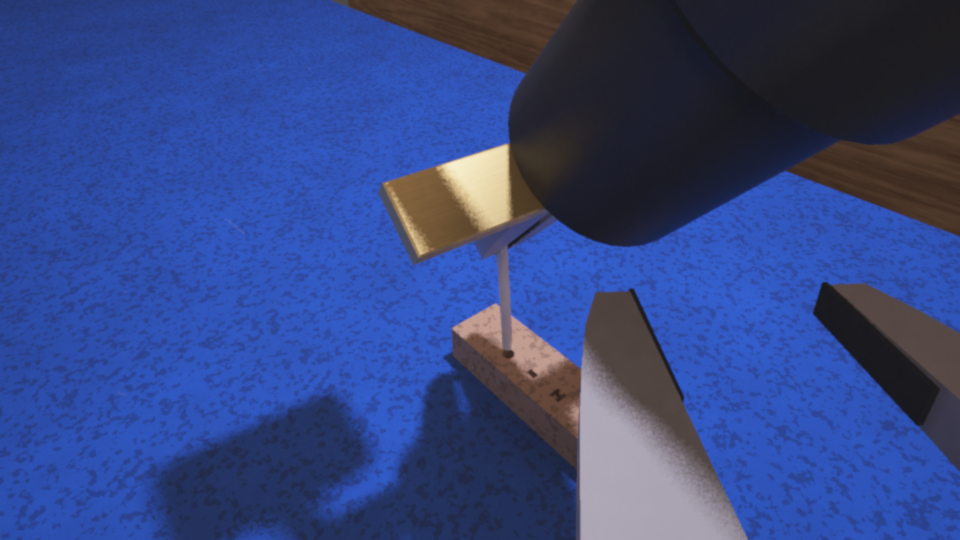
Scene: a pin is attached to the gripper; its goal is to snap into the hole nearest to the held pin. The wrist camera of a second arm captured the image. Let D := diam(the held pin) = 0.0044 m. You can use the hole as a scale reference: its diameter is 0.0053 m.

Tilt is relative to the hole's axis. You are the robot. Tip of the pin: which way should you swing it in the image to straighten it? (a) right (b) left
b
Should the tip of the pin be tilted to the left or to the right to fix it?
The tip should be tilted to the left.
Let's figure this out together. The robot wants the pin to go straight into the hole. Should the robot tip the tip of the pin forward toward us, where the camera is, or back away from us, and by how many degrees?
Back away from us, 7 degrees.
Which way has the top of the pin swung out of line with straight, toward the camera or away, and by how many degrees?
Away from the camera, 7°
